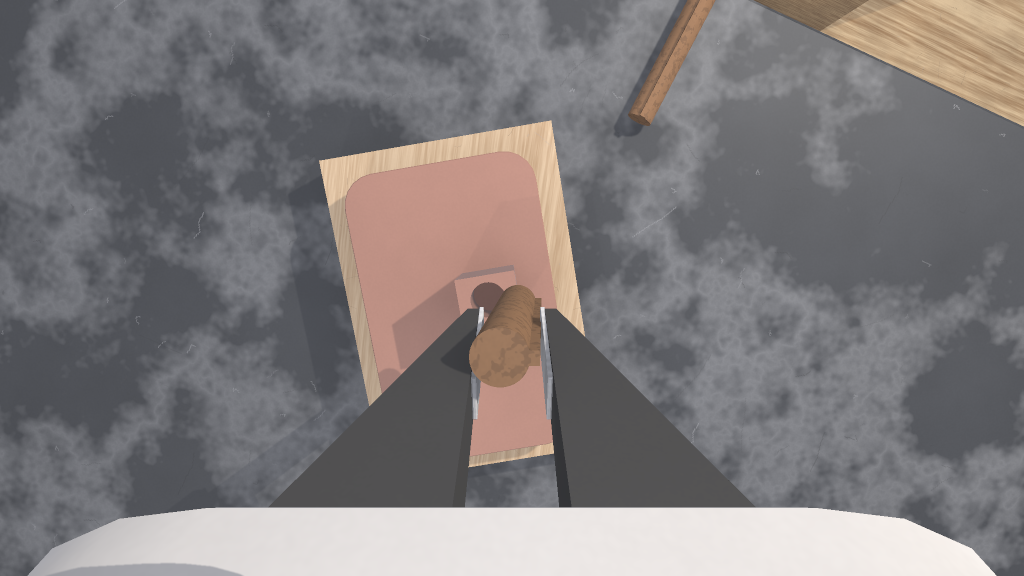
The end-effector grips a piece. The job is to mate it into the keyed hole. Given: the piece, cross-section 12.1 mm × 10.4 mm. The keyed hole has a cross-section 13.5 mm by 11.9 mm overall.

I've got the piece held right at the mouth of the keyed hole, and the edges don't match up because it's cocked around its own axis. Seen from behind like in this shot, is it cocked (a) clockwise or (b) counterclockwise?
a
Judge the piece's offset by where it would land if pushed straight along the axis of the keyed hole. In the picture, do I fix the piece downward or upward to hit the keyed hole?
Fix it downward in the picture.
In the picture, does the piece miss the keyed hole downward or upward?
It misses upward in the picture.
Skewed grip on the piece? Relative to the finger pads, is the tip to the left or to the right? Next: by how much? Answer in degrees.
Right, 3.3°
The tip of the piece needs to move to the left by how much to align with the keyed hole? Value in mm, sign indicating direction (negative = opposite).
+9.5
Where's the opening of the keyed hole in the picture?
(488, 300)
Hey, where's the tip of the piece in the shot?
(517, 302)
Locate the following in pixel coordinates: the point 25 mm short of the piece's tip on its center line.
(513, 317)
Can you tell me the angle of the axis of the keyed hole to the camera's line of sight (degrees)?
8.0°
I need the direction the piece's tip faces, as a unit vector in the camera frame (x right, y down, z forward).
[0.06, -0.11, 0.99]
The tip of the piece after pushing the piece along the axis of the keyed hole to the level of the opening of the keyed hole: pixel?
(517, 293)
